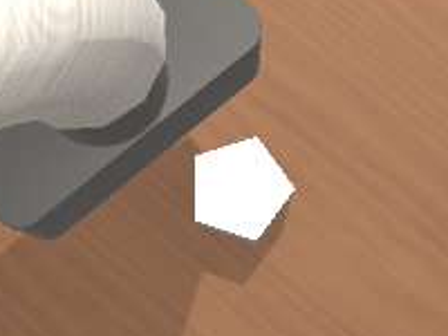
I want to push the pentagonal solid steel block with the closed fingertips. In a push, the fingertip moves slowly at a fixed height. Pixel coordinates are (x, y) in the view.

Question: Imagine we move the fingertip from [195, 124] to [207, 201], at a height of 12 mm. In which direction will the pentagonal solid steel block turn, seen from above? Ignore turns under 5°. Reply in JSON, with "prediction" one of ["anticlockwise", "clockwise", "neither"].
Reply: {"prediction": "anticlockwise"}
